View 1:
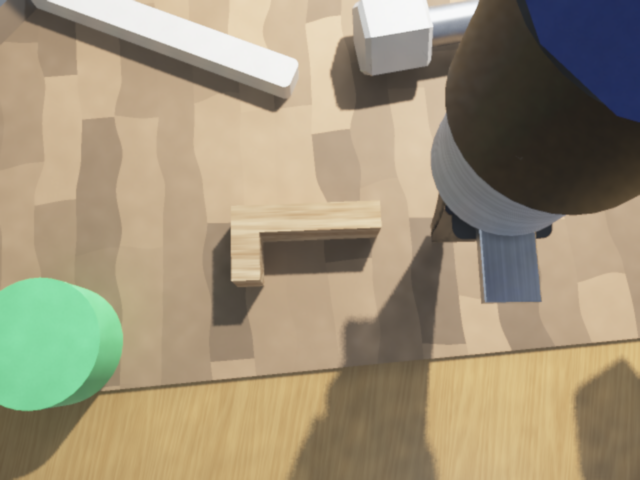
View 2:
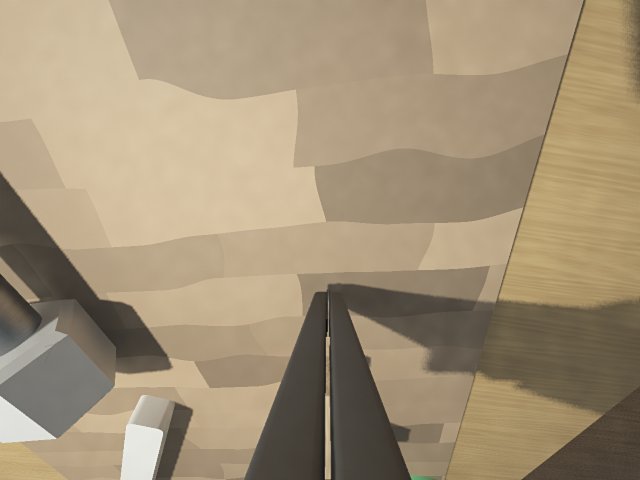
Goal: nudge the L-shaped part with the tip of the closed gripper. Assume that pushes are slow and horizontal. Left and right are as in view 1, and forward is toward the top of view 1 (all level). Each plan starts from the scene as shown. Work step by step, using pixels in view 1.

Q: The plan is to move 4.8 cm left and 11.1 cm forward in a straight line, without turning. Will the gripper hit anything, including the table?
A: Path of the gripper's tip: (438, 233) to (355, 63)
Height above the table: 0.6 cm to 0.6 cm
After 9.4 cm, a finger hits the dumbbell at (372, 74).
Answer: Yes

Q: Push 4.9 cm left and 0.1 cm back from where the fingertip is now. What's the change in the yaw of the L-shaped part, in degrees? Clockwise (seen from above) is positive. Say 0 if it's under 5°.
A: Center of mass: (292, 231)
Path: (438, 233) to (357, 234)
Looking along the push, its line passes 0.1 cm left of the center of mass.
That leaves almost no lever to turn it.
Answer: 0

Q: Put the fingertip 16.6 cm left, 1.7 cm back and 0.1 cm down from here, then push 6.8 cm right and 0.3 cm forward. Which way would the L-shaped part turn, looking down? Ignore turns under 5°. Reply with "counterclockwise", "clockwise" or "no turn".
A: Center of mass: (292, 231)
Path: (158, 261) to (274, 257)
Looking along the push, its line passes 1.3 cm right of the center of mass.
Pushing on the right turns it counterclockwise.
Answer: counterclockwise
